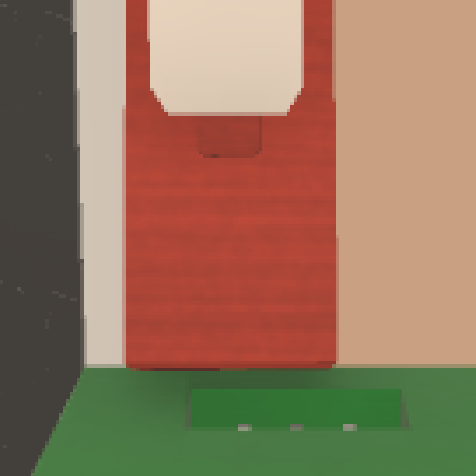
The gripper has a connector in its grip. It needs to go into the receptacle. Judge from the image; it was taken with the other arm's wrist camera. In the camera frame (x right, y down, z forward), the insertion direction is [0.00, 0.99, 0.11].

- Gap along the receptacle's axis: 1.2 mm
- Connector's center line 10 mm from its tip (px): (233, 198)
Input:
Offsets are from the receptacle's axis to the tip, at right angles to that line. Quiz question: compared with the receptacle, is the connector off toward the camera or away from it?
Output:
Away from it
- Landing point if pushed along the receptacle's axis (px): (233, 389)
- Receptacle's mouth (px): (296, 407)
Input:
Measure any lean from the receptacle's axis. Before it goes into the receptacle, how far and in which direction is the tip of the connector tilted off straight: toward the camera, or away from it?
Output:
14.6° toward the camera
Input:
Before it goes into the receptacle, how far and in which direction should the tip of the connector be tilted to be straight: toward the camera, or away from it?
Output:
14.6° away from the camera
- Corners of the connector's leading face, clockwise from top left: (123, 368), (338, 366), (335, 369), (137, 370)
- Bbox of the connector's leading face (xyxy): [123, 366, 338, 370]
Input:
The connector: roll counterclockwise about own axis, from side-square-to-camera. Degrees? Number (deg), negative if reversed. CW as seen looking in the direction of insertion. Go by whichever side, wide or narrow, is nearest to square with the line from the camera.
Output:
-1.9
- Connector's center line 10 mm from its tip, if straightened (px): (233, 198)
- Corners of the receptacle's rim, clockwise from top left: (192, 387), (401, 387), (411, 428), (183, 428)
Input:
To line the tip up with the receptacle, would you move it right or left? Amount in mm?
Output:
3.6 mm right
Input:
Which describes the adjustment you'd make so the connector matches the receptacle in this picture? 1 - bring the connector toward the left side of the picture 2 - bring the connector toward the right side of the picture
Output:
2
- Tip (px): (233, 368)
